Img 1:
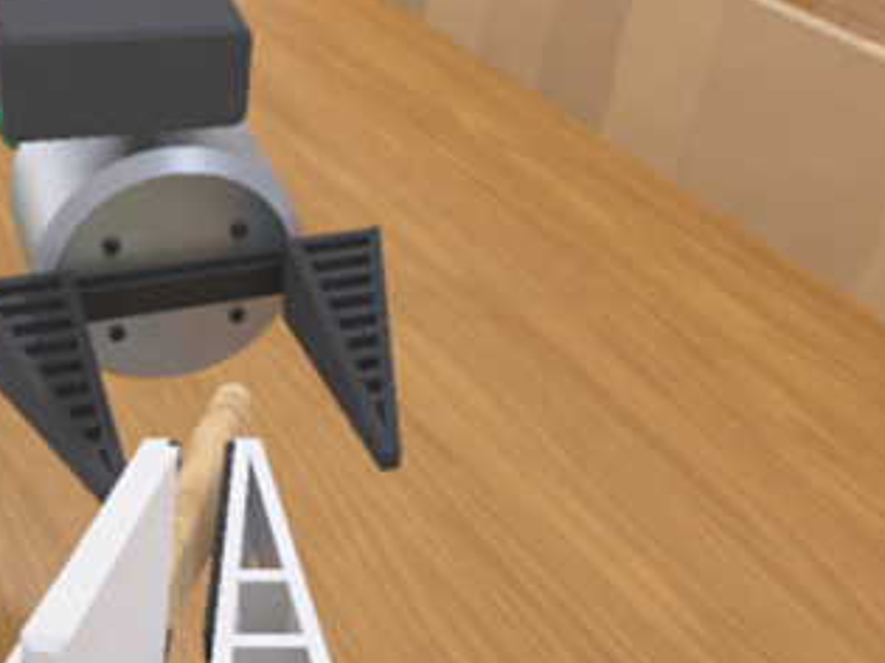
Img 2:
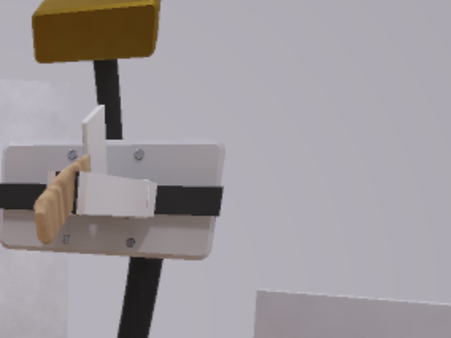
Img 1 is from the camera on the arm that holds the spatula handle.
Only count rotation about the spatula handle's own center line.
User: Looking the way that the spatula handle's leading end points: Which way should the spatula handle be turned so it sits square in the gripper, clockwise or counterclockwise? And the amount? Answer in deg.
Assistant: counterclockwise, 5.4°
